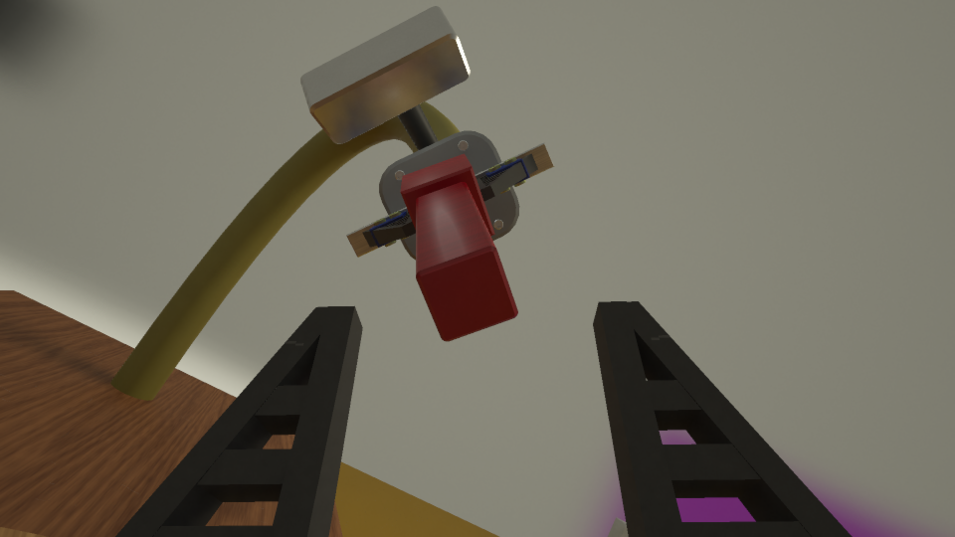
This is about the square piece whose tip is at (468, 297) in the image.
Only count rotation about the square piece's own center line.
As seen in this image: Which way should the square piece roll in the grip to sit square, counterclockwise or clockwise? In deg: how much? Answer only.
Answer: Counterclockwise, 5°
